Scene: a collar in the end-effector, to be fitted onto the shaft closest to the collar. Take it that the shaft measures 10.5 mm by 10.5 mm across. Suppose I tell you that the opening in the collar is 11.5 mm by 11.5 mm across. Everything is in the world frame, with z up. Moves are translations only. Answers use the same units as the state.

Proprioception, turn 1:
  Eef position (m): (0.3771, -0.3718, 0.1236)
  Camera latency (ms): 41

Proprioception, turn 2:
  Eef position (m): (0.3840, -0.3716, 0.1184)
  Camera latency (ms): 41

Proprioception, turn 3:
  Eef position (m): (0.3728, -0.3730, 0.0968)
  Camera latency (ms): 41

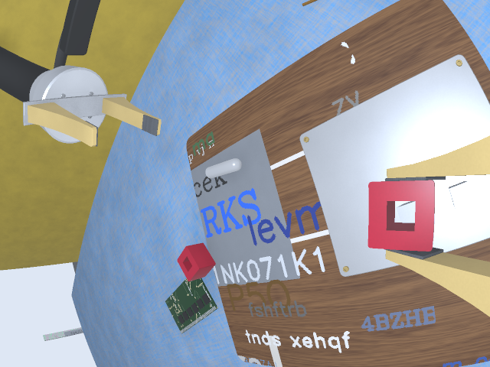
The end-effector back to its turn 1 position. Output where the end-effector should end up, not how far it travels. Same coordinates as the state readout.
(0.3771, -0.3718, 0.1236)
